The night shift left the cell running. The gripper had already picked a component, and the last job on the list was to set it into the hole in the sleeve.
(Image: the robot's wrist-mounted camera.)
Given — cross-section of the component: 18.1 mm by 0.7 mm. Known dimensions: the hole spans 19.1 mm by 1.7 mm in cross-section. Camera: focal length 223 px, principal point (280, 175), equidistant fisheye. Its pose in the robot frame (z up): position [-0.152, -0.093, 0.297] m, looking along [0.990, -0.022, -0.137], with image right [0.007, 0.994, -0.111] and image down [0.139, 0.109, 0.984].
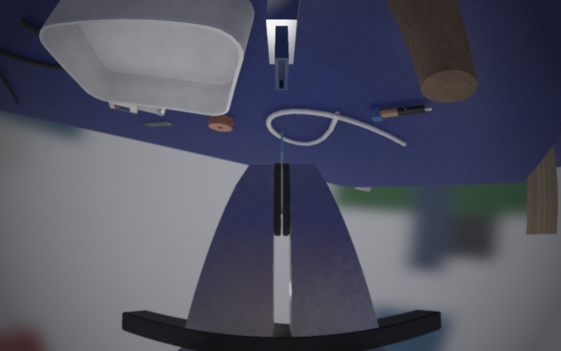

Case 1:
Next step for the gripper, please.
It's lined up and straight, so slide it straight in.
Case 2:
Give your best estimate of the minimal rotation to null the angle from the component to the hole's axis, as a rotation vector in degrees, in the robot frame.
[0, 0, 0]
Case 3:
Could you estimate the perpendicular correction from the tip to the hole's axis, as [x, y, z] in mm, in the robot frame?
[0.0, 0.0, 0.0]
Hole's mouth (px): (281, 76)
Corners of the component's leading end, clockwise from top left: (280, 119), (283, 119), (282, 137), (280, 137)
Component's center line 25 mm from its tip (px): (281, 204)
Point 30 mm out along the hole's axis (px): (281, 154)
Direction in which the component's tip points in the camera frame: [0.00, -0.99, 0.14]
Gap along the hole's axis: 21.4 mm
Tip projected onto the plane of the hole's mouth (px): (281, 76)
